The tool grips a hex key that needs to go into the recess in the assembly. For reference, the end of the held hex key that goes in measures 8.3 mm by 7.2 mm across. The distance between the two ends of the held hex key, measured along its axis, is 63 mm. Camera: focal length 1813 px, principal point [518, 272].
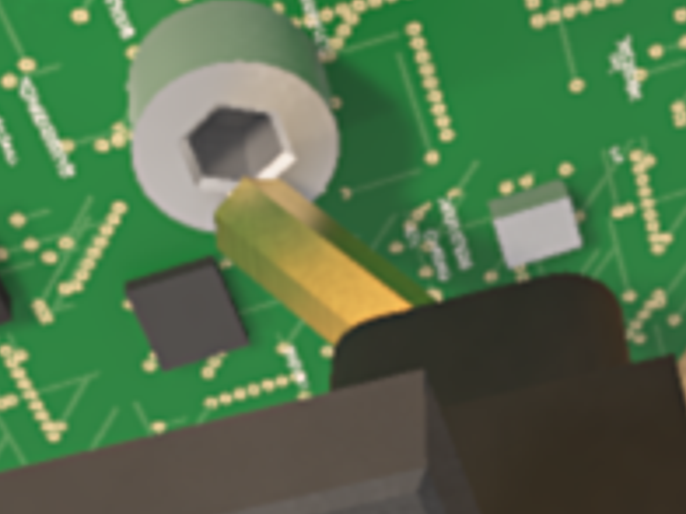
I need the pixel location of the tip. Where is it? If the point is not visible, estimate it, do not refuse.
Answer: [245, 211]
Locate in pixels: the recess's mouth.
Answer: [236, 150]
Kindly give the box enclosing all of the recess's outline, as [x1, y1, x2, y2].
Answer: [189, 111, 283, 187]
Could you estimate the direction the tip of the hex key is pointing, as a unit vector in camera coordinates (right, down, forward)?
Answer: [-0.67, -0.49, 0.56]
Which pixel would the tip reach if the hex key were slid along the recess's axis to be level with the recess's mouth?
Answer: [244, 199]
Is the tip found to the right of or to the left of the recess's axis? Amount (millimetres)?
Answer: right, 0.1 mm
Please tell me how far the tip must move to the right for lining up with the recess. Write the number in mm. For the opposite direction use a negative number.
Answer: -0.1
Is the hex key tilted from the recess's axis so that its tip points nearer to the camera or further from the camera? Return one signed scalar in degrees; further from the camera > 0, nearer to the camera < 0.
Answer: -3.4
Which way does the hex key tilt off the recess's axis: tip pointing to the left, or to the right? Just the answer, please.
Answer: left
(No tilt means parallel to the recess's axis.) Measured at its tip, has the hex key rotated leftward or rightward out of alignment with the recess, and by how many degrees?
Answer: Leftward, 30.7°
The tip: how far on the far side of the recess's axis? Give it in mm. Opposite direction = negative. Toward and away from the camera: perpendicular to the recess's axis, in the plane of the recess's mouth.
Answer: +5.4
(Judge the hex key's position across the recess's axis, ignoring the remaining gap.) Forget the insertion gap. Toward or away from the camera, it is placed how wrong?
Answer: Too far away from the camera
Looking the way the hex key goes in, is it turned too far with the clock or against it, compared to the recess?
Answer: With it
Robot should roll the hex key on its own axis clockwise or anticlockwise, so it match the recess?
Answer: anticlockwise
